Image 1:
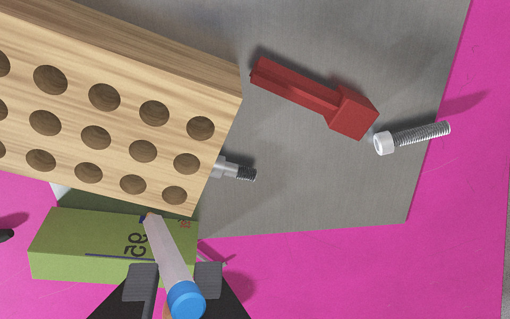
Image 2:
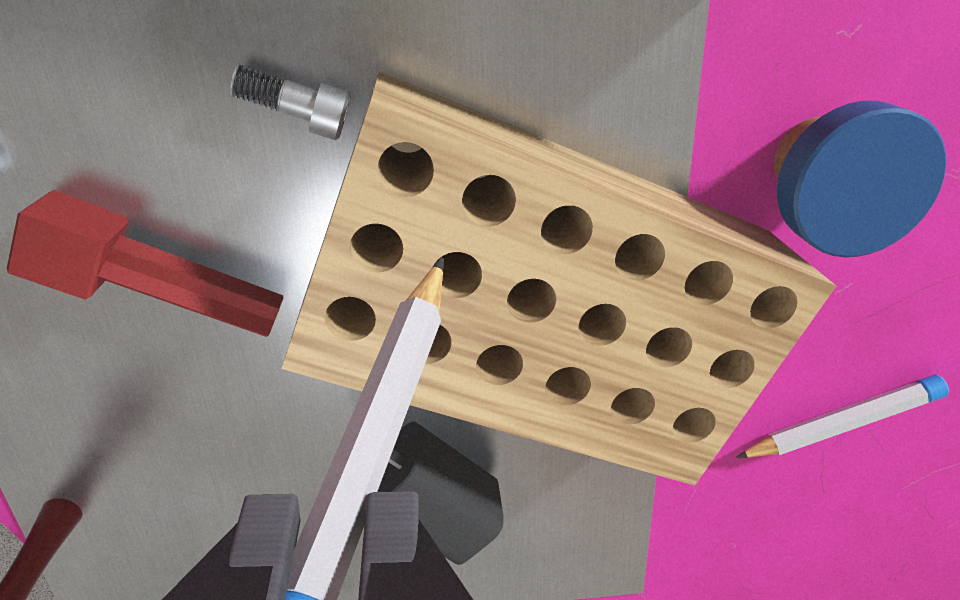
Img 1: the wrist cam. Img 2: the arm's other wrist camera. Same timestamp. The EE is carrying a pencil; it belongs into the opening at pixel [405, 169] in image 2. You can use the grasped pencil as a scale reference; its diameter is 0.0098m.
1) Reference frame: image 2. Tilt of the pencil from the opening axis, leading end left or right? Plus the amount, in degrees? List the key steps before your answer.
Leading end at [441, 259]
50 mm back along its center line: [367, 445]
If it were straight, that would be at [451, 378]
The difference has a component of 88.5 px left
At about 5.58 px/mm, that's 88.5 / 5.58 = 15.9 mm
Its tail end leans asin(15.9 / 50) = 19° that way, so its leading end points right
=> Right, 19°
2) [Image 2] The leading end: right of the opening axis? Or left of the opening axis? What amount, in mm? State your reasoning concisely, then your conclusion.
Leading end at [441, 259], opening at [405, 169]
Gap along the axis ≈ 27.7 mm
Pushed straight in, it lands at [438, 217]
Its miss has a component of 31.4 px right
Scale that way ≈ 3.78 px/mm
Offset = 31.4 / 3.78 = 8.3 mm
=> Right, 8.3 mm
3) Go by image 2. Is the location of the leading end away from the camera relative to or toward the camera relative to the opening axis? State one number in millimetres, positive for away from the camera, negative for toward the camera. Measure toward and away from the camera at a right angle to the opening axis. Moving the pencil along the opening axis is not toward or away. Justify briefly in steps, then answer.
Image 2: leading end at [441, 259], opening at [405, 169]
Image 1: leading end at [148, 212], opening at [174, 195]
Let g be the gap along the axis, d the offset away from image 2's camera, and s the offset to the right in image 2
s ≈ 8.3 mm
In image 2 it looks 19.9 mm out along the axis: 0.29 g + 0.95 d - 0.08 s = 19.9
In image 1 it looks 9.7 mm out along the axis: 0.65 g - 0.74 d + 0.17 s = 9.7
Solving: g = 27.8 mm, d = 13.2 mm
=> 13.2
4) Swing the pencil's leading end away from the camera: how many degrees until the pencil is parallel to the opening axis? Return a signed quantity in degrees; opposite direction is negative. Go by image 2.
24
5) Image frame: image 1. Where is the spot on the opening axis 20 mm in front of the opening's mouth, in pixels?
[170, 220]
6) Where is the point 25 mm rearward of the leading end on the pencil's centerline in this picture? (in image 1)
[156, 230]
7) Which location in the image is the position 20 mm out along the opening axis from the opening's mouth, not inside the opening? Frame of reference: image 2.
[404, 195]
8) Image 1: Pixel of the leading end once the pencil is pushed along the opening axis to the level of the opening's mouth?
[156, 177]
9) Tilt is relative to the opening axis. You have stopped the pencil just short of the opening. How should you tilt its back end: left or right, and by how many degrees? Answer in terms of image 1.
Left, 12°
